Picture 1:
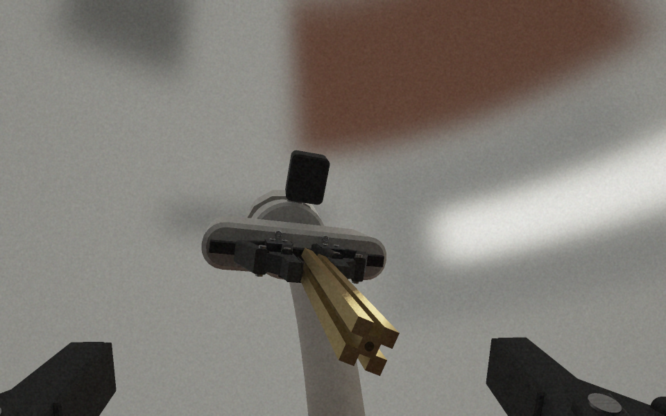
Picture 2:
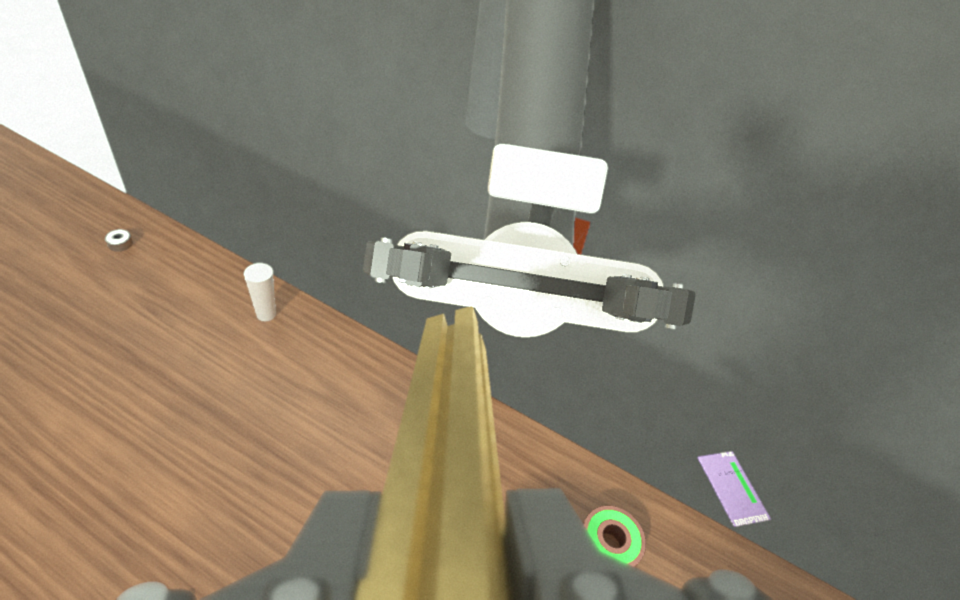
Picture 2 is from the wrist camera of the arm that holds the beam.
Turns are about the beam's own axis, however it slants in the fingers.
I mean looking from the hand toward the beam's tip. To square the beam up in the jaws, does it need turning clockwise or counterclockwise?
clockwise
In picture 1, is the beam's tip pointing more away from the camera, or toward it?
toward
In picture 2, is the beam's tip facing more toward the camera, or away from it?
away
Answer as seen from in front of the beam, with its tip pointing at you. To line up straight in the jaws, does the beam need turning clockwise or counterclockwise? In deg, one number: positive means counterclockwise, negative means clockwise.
18
